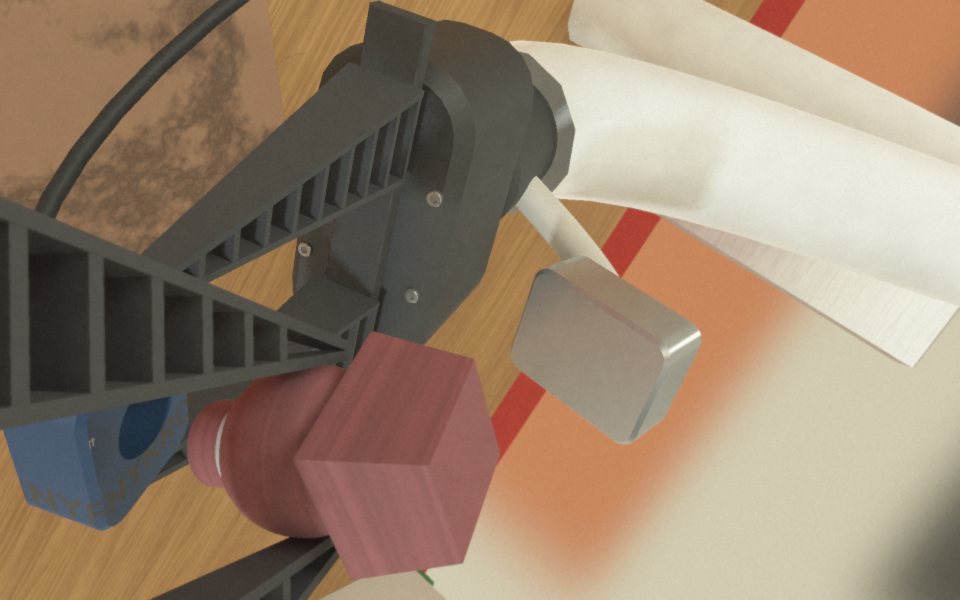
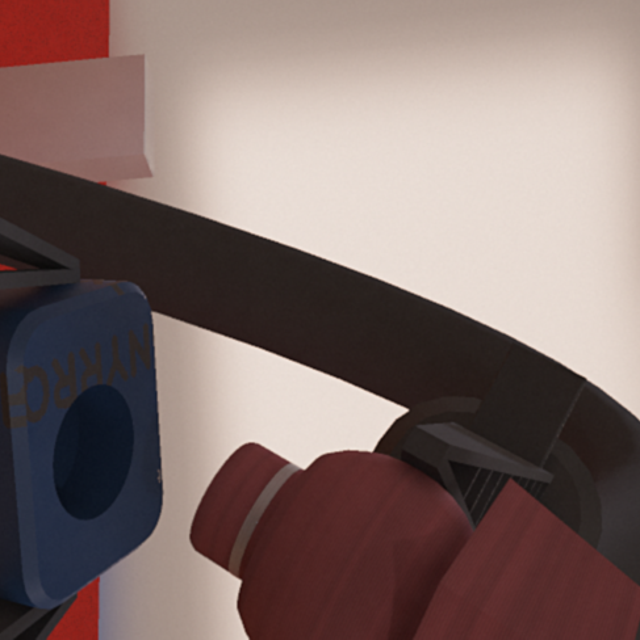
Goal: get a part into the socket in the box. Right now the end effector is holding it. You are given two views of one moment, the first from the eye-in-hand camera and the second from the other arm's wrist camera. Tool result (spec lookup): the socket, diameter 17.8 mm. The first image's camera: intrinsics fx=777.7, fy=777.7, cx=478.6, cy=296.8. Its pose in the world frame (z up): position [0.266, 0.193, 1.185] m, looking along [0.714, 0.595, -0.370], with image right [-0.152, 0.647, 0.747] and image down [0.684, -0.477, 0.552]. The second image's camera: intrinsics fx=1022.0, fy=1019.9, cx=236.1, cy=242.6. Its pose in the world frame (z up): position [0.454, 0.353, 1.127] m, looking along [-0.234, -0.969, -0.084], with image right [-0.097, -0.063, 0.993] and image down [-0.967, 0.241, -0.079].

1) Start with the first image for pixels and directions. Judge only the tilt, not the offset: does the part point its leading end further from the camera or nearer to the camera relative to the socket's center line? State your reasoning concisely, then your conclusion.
If it were straight, the part would be seen about 71° from end-on
It's seen about 52° from end-on
Its rear end leans 71 - 52 = 19° nearer to the camera, so its leading end points further from the camera
Answer: further

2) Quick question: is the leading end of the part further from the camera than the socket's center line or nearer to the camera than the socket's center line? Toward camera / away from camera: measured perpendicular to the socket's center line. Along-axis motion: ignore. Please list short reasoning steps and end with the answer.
The first image: leading end at [215, 442], socket at [147, 414]
The second image: leading end at [223, 493], socket at [95, 451]
Let g be the gap along the axis, d the offset away from the first image's camera, and s the offset downward in the first image
s ≈ 0.7 mm
In the first image it looks 12.7 mm out along the axis: 0.91 g + 0.41 d = 12.7
In the second image it looks 17.0 mm out along the axis: 0.82 g - 0.49 d + 0.31 s = 17.0
Solving: g = 16.8 mm, d = -6.2 mm
Answer: nearer

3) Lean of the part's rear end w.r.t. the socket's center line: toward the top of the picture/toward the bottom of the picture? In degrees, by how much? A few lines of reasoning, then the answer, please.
Leading end at [215, 442]
30 mm back along its center line: [362, 452]
If it were straight, that would be at [369, 496]
The difference has a component of 38.2 px toward the top of the picture
At about 5.95 px/mm, that's 38.2 / 5.95 = 6.4 mm
Its rear end leans asin(6.4 / 30) = 12° that way, so its leading end points toward the bottom of the picture
Answer: up, 12°
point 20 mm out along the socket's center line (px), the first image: [243, 448]
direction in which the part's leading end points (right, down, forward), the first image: [-0.94, 0.01, 0.34]
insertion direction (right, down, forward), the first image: [-0.95, -0.30, 0.09]
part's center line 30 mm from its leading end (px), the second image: [433, 622]
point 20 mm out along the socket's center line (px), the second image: [227, 472]
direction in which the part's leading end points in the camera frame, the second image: [-0.83, -0.41, 0.38]
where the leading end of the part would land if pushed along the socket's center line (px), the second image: [116, 475]
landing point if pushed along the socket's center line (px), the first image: [131, 413]
